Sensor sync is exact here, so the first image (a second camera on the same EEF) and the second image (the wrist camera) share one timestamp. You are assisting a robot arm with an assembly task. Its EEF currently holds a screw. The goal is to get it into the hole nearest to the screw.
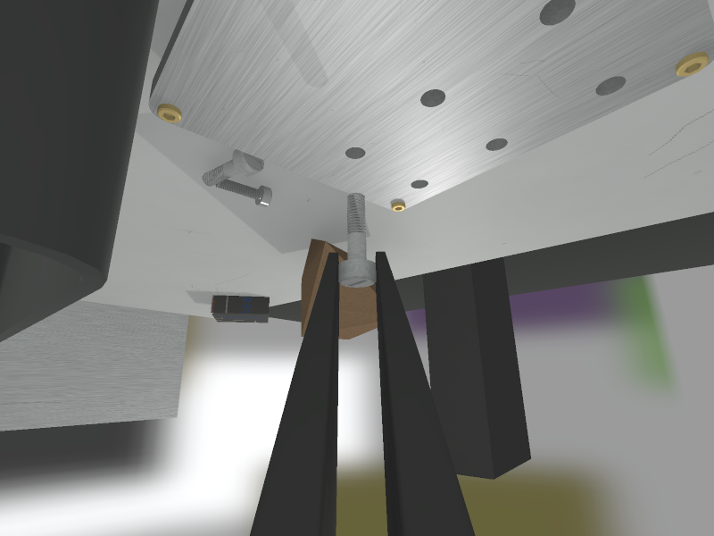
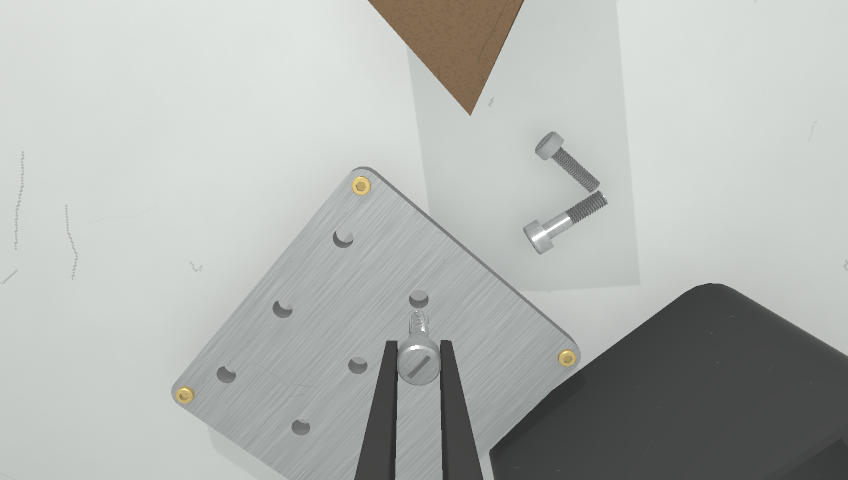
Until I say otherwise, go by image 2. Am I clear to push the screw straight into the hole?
Yes. It's lined up and straight, so slide it straight in.
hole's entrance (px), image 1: (355, 153)
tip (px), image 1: (356, 196)
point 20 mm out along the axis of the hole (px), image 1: (356, 207)
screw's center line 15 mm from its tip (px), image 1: (356, 239)
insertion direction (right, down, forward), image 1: [-0.02, -0.96, 0.29]
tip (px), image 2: (418, 319)
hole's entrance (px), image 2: (418, 299)
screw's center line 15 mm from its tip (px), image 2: (418, 341)
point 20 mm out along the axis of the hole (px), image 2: (418, 324)
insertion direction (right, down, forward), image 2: [-0.01, -0.26, 0.97]
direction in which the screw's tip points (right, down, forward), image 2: [-0.01, -0.26, 0.96]
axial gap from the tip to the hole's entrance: 16 mm
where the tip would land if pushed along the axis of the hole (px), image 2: (418, 299)
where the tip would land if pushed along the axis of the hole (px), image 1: (355, 153)
